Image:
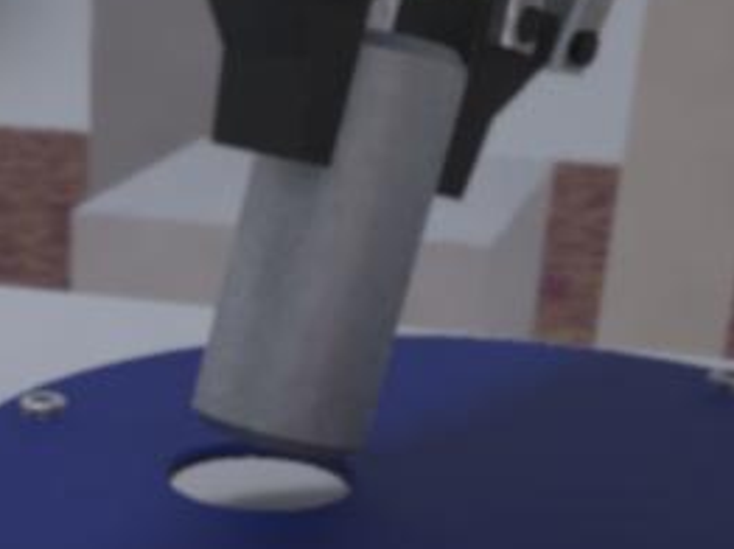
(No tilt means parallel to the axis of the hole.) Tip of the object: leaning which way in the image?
Left
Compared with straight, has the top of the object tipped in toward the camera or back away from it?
It has tipped 11.8 degrees back away from the camera.
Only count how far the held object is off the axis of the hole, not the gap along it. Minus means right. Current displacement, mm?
-1.4 mm
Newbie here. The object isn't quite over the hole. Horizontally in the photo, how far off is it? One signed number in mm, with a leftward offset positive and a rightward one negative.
-1.4 mm
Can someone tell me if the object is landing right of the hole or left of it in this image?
It's landing right of it.
